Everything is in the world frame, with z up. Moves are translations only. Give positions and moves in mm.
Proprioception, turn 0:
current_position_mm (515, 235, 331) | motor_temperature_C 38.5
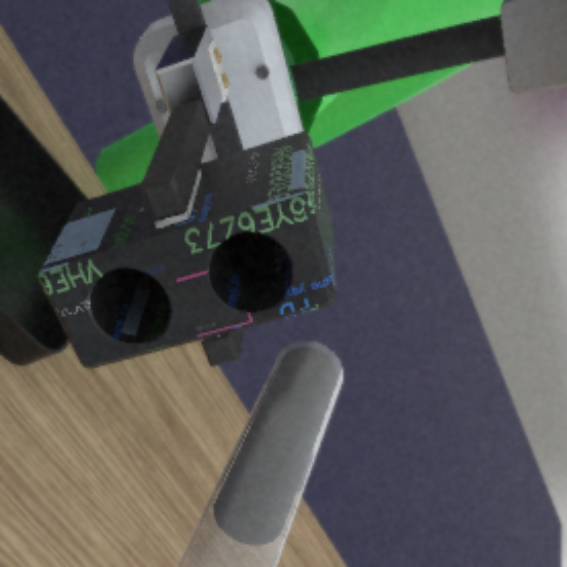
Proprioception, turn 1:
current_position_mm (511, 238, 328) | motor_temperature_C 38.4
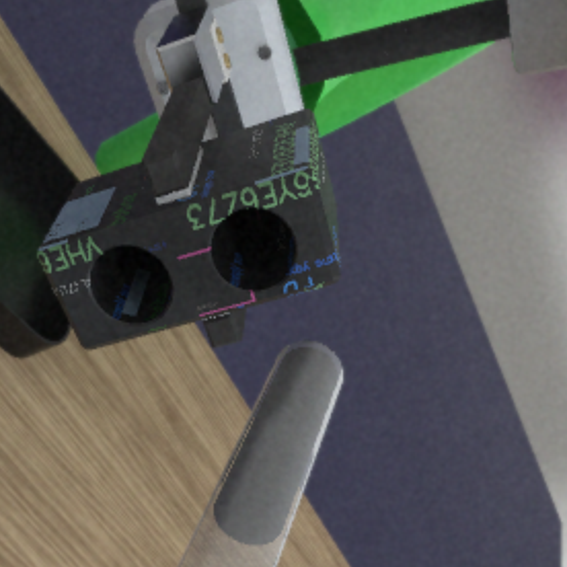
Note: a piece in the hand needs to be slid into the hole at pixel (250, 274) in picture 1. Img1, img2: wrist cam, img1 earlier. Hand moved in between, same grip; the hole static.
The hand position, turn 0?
(515, 235, 331)

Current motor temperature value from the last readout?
38.4 C
